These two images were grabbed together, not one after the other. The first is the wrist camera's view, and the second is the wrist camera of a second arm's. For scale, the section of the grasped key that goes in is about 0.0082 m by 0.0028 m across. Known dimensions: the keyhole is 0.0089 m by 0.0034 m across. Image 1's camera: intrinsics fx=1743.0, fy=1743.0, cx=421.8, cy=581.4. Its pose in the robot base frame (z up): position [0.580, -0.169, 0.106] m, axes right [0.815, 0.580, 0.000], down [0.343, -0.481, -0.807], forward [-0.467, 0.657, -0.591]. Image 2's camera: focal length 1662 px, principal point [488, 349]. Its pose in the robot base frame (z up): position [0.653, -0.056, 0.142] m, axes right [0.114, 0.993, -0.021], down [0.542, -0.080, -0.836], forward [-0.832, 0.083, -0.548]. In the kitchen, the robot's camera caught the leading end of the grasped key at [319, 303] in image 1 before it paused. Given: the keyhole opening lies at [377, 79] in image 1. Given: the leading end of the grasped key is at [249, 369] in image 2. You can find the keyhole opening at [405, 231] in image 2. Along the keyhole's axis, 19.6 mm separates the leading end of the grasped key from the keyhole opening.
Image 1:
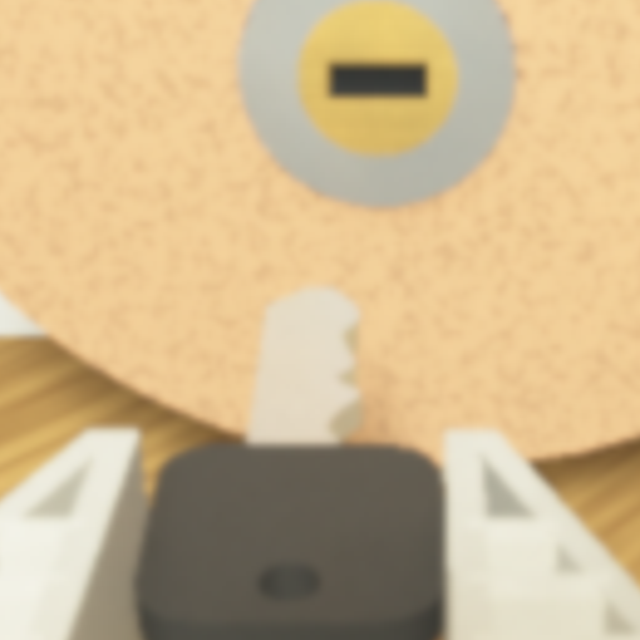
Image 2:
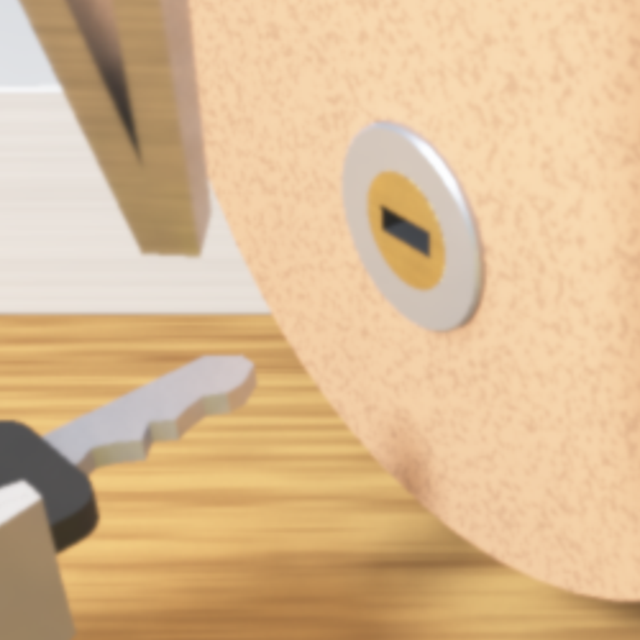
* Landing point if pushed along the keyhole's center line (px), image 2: [388, 306]

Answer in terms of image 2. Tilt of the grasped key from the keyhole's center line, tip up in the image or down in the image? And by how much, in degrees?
Up, 2°

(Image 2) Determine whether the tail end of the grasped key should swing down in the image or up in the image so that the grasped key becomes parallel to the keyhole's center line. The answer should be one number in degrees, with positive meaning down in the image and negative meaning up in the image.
-2
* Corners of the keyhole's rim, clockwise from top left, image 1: [326, 60], [427, 61], [427, 98], [327, 98]

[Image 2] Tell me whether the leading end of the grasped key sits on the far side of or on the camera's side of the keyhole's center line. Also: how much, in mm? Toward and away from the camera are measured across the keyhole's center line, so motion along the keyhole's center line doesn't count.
Far side, 10 mm
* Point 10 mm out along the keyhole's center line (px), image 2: [333, 261]
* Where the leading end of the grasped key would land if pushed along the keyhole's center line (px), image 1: [334, 204]
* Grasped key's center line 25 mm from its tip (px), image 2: [50, 470]
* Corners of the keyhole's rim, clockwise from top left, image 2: [380, 203], [429, 231], [431, 258], [382, 230]
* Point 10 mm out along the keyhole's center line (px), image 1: [371, 122]
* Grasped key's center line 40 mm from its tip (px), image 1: [290, 605]
